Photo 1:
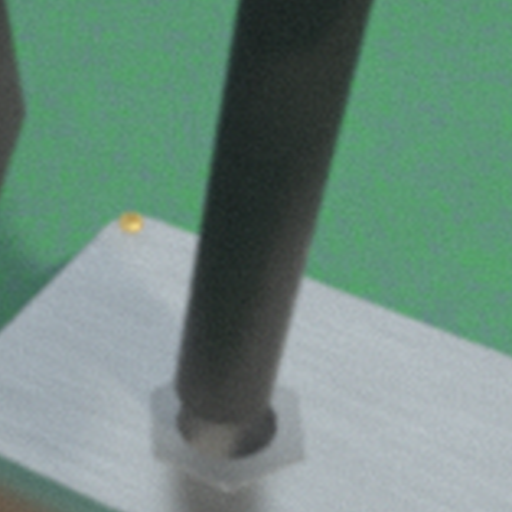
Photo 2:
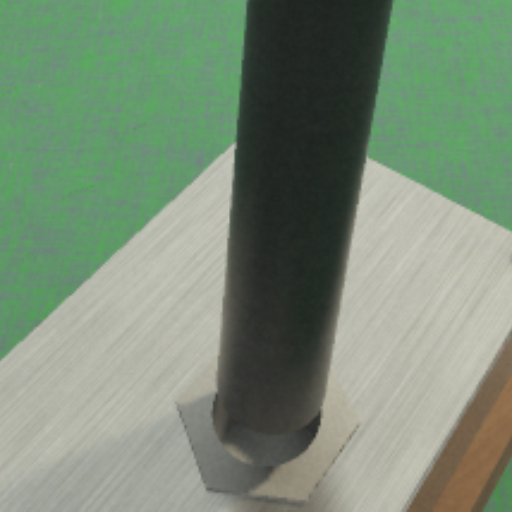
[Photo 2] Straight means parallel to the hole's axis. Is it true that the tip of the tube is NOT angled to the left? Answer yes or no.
no

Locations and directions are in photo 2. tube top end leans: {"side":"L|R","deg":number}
{"side":"R","deg":6.1}

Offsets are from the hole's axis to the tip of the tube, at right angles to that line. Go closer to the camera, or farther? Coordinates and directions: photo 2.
Farther.

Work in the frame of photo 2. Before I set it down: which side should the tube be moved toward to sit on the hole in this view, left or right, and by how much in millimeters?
Left, 1.1 millimeters

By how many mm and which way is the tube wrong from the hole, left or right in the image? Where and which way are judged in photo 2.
1.1 mm right

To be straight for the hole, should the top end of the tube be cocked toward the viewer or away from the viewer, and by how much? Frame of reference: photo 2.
Toward the viewer, 3.2°

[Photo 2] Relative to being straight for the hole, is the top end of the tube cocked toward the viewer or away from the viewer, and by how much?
Away from the viewer, 3.2°
